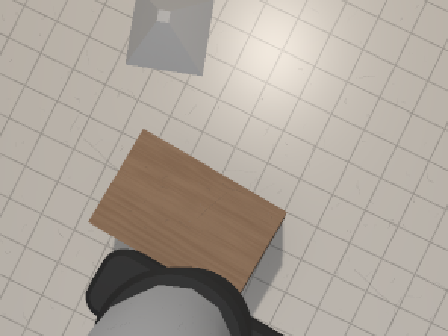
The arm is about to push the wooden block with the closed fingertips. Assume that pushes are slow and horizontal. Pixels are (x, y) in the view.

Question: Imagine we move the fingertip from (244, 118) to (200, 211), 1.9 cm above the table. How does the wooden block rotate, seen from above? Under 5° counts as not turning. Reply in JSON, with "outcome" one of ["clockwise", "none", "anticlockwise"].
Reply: {"outcome": "none"}
